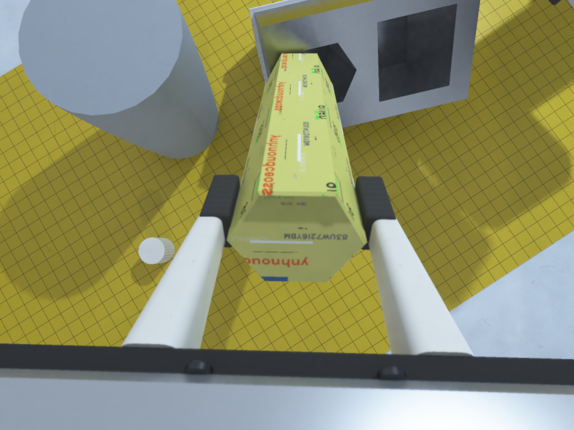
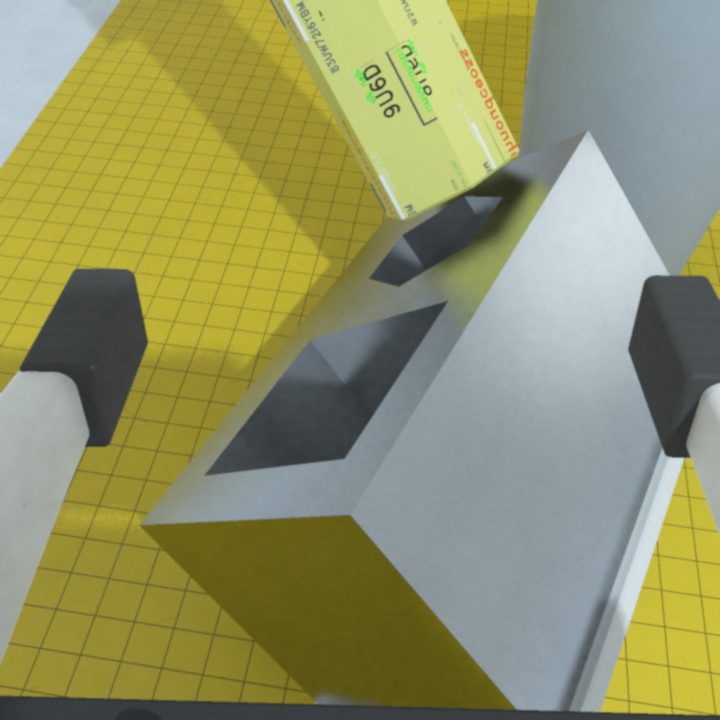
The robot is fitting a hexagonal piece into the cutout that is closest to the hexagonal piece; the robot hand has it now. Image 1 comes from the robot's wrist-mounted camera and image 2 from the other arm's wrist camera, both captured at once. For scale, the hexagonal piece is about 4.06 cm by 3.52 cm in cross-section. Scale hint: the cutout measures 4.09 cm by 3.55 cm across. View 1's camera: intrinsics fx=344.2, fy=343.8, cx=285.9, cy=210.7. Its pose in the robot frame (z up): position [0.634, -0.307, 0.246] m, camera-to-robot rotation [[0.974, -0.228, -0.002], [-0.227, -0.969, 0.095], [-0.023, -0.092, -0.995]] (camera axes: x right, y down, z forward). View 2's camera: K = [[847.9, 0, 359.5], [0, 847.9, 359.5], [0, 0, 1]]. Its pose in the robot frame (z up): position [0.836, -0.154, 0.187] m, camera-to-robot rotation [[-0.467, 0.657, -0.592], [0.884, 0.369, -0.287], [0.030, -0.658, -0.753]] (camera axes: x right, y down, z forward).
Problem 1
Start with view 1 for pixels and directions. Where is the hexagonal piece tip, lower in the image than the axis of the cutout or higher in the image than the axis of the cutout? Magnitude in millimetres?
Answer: 2.2 mm lower
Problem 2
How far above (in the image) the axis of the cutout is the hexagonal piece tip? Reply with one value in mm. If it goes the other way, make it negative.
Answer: -2.2
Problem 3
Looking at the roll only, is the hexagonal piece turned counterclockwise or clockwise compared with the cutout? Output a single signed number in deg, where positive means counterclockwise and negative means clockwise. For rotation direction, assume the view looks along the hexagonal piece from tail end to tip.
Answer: -10
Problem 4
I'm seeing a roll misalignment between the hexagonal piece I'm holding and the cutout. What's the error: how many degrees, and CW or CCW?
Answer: 10° CW
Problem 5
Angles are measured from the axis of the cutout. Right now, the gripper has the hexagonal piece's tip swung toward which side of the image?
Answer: Right
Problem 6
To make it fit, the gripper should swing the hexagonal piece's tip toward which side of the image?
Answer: Left
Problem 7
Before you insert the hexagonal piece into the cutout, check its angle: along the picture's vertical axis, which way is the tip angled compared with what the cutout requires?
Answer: Up
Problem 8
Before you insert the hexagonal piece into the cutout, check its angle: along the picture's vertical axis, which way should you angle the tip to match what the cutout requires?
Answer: Down
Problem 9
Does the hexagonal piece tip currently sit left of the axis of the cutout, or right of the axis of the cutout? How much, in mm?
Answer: 16.8 mm left
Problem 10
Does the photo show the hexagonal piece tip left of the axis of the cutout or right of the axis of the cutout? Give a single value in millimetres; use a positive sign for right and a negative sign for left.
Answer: -16.8
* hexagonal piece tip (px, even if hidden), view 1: (298, 84)
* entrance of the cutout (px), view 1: (324, 77)
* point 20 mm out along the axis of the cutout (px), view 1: (332, 86)
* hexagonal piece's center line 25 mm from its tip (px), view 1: (298, 99)
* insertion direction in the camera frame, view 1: [-0.13, -0.58, 0.81]
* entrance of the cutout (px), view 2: (433, 239)
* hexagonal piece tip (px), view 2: (452, 187)
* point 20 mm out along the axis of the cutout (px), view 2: (390, 176)
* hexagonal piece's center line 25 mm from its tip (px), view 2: (408, 102)
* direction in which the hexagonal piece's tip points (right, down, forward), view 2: [0.49, 0.84, 0.25]
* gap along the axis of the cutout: 5.0 mm
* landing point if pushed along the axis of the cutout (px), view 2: (461, 202)
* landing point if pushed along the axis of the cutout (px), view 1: (297, 82)
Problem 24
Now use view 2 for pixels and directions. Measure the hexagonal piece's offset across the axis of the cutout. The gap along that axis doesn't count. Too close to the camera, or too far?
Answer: Too far.
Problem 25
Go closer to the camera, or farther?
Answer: Closer.
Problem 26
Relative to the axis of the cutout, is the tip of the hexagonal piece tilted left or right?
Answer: left
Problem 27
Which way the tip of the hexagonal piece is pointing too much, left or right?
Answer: It points too much to the left.
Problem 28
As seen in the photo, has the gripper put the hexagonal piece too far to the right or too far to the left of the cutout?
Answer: It has put it too far to the right.
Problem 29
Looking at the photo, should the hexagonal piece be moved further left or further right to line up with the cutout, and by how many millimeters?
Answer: Further left, 11.5 mm
